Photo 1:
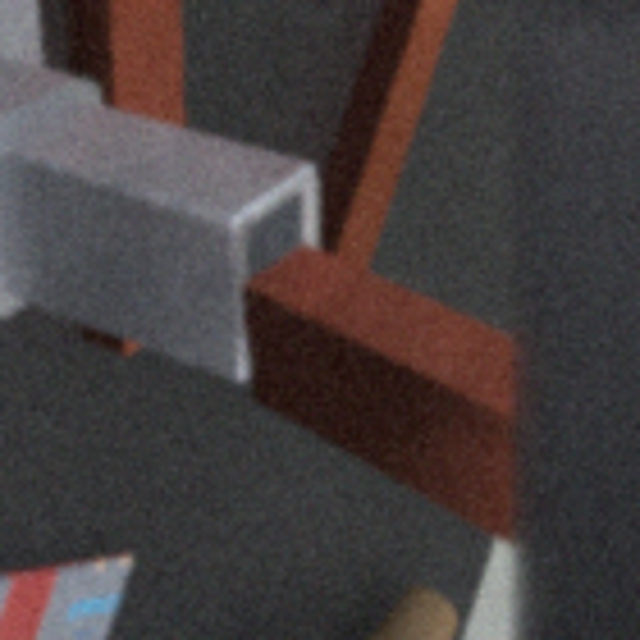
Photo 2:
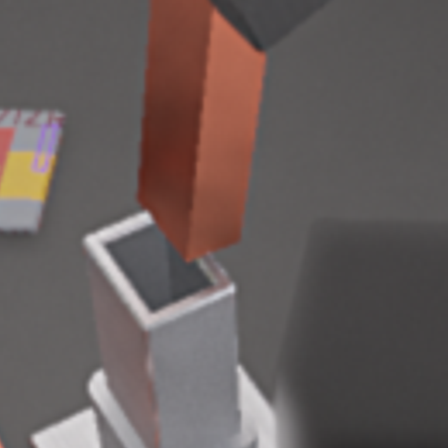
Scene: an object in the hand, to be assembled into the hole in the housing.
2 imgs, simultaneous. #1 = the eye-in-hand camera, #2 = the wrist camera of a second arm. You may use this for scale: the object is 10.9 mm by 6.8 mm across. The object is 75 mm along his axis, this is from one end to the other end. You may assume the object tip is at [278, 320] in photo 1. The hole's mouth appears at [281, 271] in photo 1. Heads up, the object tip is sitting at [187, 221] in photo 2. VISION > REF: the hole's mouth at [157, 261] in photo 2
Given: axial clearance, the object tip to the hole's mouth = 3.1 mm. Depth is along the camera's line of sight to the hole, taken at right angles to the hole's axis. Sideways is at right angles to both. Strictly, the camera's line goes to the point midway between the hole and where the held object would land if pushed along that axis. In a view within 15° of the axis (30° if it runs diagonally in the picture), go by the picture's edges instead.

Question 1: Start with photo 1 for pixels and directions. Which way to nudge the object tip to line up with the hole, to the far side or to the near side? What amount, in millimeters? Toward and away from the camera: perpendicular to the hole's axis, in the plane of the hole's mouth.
2.8 mm to the far side
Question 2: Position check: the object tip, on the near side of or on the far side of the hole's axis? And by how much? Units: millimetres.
2.8 mm to the near side
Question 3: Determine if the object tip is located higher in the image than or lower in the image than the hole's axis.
Lower
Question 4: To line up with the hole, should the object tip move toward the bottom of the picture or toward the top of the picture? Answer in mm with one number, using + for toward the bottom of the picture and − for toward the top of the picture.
-3.7
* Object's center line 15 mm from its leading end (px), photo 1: [421, 392]
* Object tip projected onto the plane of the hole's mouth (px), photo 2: [189, 239]
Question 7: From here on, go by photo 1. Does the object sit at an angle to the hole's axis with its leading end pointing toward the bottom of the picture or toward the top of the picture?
Up
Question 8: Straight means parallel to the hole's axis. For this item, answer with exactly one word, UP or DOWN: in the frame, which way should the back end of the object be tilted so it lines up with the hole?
UP
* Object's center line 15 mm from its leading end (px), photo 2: [198, 115]
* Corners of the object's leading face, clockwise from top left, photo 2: [136, 200], [188, 182], [239, 242], [186, 261]
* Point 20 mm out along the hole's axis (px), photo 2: [144, 130]
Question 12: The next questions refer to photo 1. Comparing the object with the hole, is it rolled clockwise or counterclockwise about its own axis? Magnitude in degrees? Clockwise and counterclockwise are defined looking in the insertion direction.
2.3 degrees counterclockwise
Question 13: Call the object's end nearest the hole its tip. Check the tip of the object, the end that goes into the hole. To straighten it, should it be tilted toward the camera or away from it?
Toward the camera
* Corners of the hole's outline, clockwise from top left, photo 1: [249, 230], [306, 189], [311, 308], [255, 356]
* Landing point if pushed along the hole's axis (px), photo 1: [248, 310]
